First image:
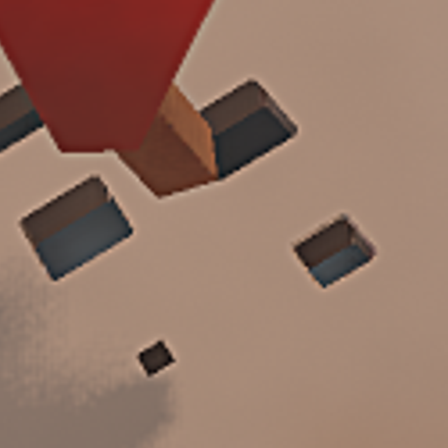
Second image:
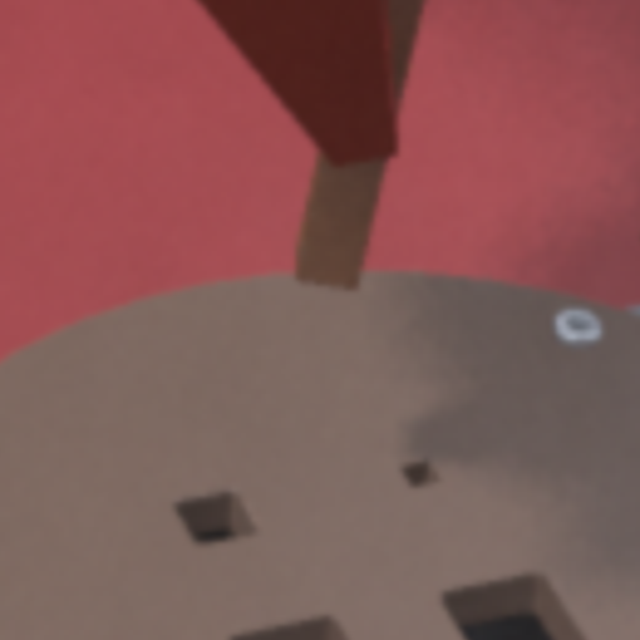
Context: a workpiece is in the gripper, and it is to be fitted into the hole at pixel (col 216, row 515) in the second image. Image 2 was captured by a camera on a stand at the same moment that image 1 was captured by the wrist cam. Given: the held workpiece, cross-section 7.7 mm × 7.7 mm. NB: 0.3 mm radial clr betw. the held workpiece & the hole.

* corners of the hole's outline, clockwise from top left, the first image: (290, 246), (343, 214), (376, 254), (322, 287)
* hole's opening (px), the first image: (333, 250)
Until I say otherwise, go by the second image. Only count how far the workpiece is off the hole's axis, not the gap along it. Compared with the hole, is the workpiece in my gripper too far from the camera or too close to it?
It's too far from the camera.
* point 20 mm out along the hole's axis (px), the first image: (294, 161)
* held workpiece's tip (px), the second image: (325, 271)
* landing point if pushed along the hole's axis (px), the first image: (263, 316)
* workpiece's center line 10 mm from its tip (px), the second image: (341, 201)
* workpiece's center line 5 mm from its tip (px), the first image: (167, 143)
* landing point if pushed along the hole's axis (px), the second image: (300, 479)
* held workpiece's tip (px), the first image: (184, 163)
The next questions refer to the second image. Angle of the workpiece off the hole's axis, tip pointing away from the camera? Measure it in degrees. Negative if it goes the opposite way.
-9
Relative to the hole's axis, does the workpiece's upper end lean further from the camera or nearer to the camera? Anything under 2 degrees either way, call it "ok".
further
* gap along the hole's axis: 34.0 mm
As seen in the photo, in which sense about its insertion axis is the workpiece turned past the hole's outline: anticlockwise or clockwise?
clockwise
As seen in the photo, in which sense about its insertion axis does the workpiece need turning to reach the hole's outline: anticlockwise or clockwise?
anticlockwise
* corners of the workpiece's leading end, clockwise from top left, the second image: (294, 250), (356, 261), (357, 293), (294, 282)
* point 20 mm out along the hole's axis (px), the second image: (229, 394)
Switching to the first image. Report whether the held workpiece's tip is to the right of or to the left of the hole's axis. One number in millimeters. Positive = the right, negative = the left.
-12.0
